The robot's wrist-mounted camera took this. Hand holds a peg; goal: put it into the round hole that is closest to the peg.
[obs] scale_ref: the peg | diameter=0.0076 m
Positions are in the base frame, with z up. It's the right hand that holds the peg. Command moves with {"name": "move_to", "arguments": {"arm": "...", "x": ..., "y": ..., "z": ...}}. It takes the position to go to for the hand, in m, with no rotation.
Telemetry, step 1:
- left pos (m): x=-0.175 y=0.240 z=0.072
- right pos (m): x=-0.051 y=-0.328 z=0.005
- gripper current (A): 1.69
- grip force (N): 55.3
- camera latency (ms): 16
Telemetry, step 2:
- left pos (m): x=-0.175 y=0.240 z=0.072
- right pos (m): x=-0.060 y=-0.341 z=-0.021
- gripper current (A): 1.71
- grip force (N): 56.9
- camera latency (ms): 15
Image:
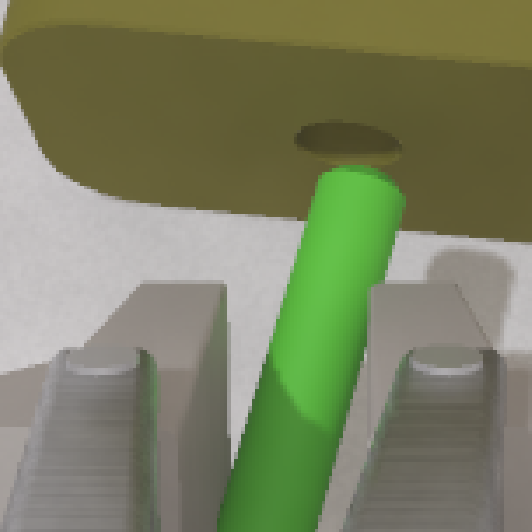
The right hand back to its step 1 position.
{"name": "move_to", "arguments": {"arm": "right", "x": -0.051, "y": -0.328, "z": 0.005}}

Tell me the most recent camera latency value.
15 ms

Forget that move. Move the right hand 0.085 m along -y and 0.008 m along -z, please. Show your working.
Now at x=-0.060 y=-0.341 z=-0.021
Move by x=0.000 y=-0.085 z=-0.008
x: -0.060 + 0.000 = -0.060
y: -0.341 - 0.085 = -0.426
z: -0.021 - 0.008 = -0.029
Answer: {"name": "move_to", "arguments": {"arm": "right", "x": -0.060, "y": -0.426, "z": -0.029}}
